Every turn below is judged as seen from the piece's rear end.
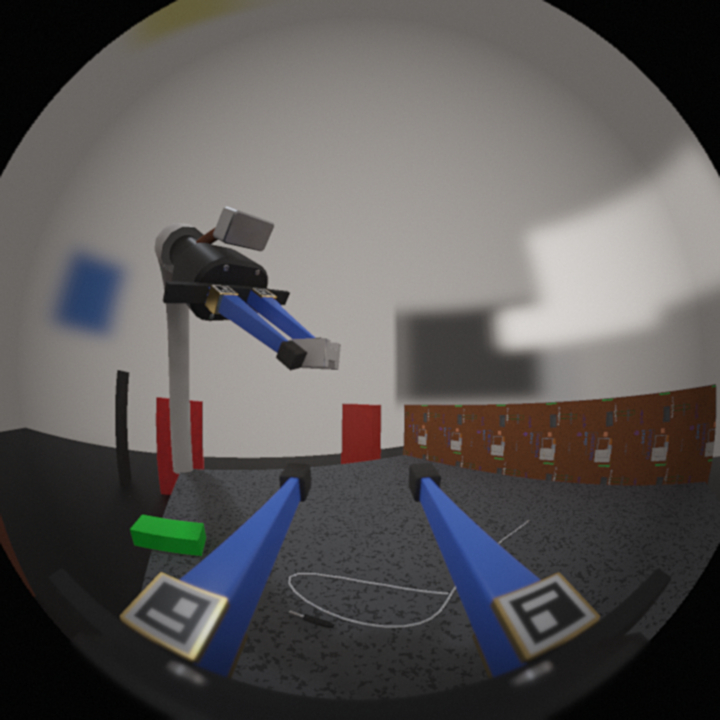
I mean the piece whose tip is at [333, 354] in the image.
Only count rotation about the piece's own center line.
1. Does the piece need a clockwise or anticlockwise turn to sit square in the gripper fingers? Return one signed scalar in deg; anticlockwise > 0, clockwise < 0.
-16

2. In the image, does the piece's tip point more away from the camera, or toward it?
toward

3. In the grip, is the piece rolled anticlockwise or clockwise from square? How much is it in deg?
anticlockwise, 16 degrees
